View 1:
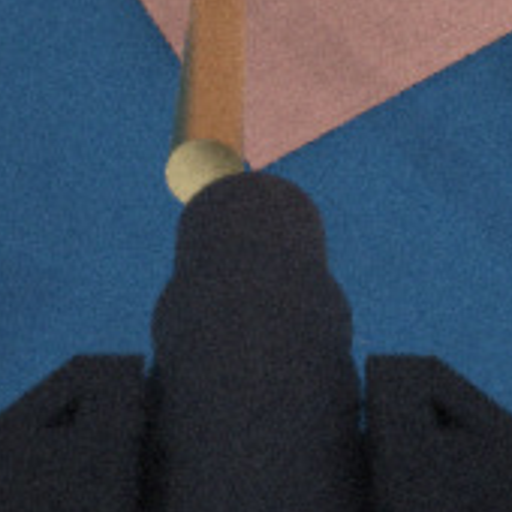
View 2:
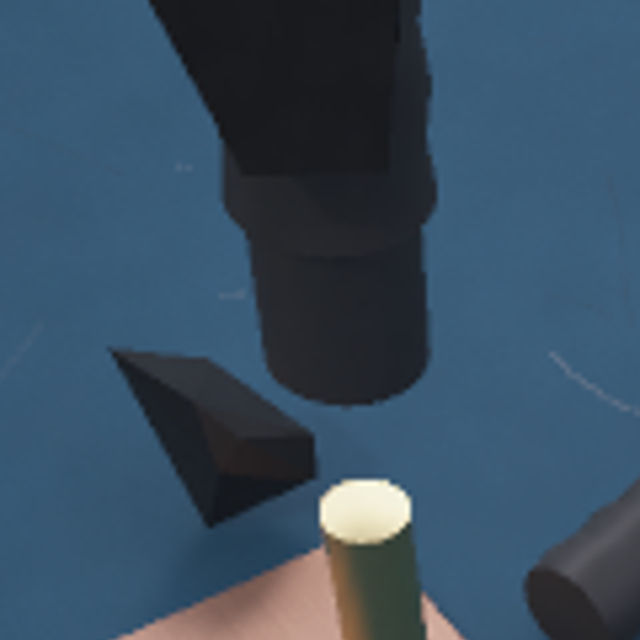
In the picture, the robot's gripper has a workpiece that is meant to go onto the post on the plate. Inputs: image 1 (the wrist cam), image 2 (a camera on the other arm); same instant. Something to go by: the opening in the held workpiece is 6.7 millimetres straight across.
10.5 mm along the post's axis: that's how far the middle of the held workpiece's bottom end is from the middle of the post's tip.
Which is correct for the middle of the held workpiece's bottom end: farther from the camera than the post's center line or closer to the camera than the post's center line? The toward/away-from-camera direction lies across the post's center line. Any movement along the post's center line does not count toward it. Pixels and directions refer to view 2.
farther

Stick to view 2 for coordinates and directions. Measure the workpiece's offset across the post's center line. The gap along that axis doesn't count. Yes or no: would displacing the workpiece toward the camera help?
Yes
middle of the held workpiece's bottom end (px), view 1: [250, 235]
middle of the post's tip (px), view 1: [204, 174]
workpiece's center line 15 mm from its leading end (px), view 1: [252, 353]
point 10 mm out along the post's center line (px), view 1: [200, 231]
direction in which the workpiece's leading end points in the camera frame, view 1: [-0.01, -0.41, 0.91]
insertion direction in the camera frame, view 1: [0.00, -0.37, 0.93]
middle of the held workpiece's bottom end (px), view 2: [348, 355]
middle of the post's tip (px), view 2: [364, 511]
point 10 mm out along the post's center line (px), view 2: [346, 397]
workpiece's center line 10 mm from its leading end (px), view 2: [334, 225]
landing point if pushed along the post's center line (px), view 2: [366, 474]
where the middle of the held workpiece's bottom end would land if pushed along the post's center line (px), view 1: [250, 175]
